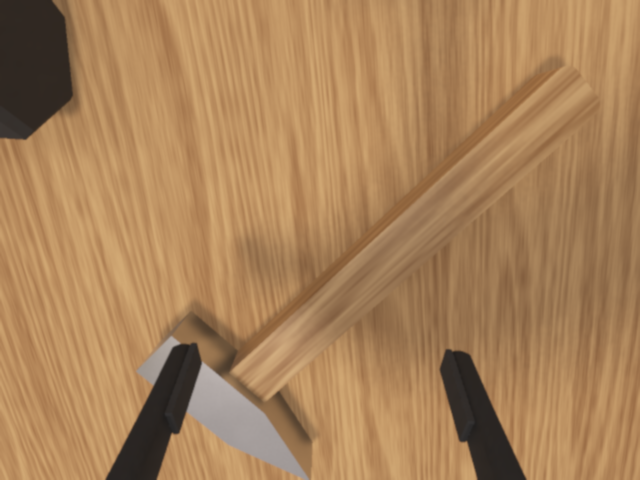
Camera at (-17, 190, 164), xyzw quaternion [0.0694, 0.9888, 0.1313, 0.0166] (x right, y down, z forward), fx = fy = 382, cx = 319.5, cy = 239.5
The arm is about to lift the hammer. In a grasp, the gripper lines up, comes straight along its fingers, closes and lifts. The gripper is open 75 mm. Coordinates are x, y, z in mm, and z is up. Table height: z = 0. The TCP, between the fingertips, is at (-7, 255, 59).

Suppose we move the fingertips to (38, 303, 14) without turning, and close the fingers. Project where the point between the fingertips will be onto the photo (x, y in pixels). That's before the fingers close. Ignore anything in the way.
(240, 403)

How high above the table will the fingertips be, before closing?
14 mm

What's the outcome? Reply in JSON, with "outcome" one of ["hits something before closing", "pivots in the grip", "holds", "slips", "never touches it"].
{"outcome": "holds"}

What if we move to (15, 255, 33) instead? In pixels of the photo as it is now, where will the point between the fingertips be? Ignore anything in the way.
(265, 324)

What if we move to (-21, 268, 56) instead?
(370, 380)

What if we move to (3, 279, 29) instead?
(307, 369)
